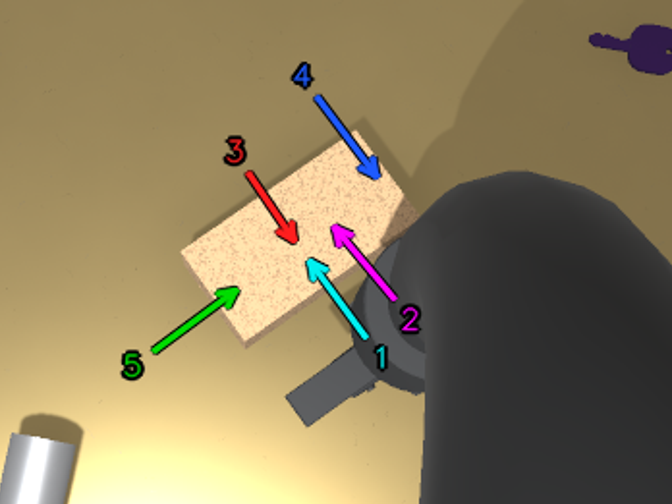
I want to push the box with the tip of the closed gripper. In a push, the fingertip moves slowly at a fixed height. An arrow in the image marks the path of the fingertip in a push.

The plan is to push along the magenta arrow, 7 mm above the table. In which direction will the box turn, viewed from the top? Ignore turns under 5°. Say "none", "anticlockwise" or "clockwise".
anticlockwise
